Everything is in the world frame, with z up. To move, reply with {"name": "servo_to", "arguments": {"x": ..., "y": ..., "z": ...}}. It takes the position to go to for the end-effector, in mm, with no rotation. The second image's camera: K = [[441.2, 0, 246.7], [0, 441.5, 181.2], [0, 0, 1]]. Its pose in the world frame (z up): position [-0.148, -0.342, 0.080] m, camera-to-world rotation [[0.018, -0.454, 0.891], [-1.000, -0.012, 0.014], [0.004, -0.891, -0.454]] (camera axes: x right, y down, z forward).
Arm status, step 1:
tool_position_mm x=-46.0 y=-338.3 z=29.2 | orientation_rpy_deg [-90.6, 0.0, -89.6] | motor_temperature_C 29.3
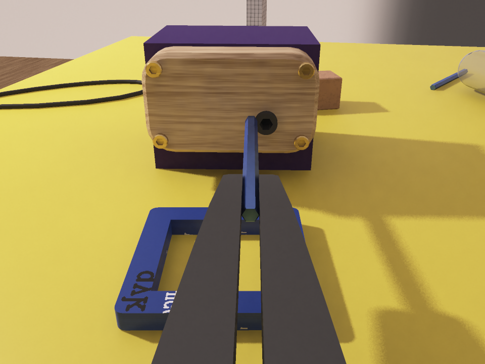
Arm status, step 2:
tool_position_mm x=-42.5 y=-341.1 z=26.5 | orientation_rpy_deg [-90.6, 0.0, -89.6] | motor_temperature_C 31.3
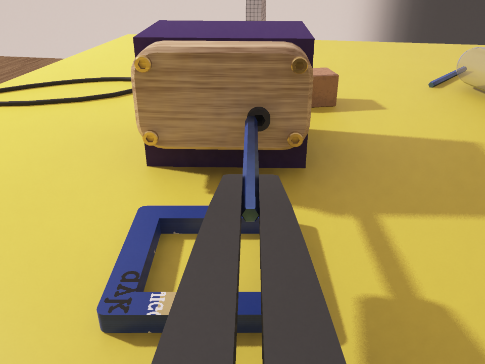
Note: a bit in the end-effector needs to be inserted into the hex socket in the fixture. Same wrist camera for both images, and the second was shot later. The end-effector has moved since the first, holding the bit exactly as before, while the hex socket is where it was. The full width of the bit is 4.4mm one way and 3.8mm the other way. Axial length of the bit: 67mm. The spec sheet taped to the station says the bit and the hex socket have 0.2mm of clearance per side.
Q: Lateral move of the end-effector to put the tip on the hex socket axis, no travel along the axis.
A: {"name": "servo_to", "arguments": {"x": -42.5, "y": -343.8, "z": 26.5}}

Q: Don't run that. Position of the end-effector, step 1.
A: x=-46.0 y=-338.3 z=29.2
